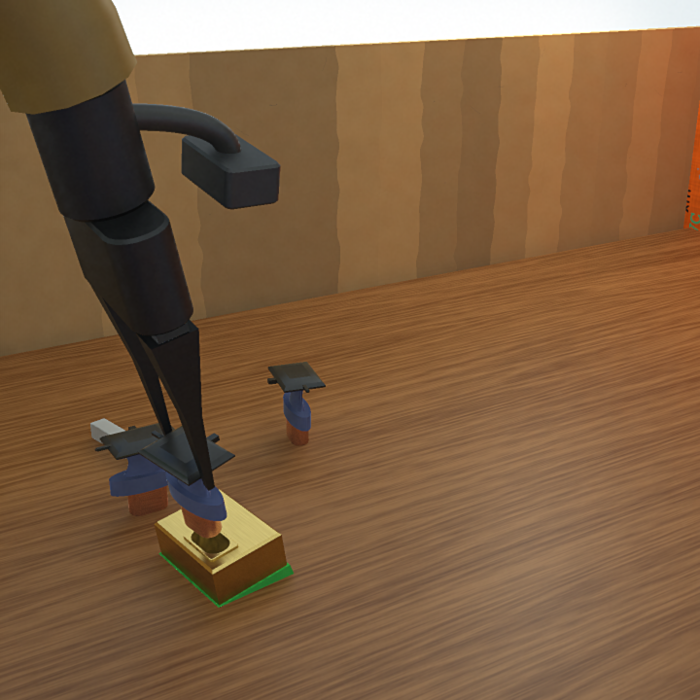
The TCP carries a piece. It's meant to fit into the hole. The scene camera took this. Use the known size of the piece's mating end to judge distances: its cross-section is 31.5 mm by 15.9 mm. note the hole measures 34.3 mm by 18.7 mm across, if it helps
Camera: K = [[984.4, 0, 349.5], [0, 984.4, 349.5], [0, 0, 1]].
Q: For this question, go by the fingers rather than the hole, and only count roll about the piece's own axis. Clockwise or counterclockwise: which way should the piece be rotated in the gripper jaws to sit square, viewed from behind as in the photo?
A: Clockwise
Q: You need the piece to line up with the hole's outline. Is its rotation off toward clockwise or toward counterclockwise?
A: It's off toward counterclockwise.
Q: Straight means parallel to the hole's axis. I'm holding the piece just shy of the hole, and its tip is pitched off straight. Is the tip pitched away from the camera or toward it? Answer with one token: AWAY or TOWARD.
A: AWAY
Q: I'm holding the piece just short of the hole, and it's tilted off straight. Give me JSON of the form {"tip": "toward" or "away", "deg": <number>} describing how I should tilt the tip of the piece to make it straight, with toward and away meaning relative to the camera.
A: {"tip": "toward", "deg": 4}
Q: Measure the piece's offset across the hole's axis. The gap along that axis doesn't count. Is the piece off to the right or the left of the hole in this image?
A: The left
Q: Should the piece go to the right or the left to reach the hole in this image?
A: The right
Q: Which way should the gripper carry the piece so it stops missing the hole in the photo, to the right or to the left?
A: It should carry it to the right.
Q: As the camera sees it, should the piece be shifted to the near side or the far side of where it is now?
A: the far side
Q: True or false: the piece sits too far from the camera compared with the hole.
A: False
